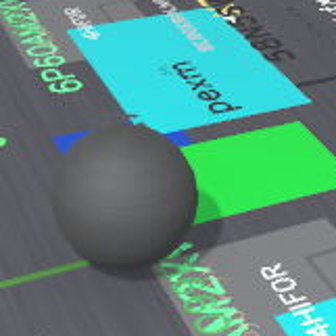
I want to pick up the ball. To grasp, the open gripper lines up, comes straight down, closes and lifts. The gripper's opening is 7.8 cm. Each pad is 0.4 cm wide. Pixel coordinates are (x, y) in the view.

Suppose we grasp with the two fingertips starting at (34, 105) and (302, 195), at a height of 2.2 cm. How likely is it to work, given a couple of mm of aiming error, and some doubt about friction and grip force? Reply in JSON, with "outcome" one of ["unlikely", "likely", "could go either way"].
{"outcome": "unlikely"}
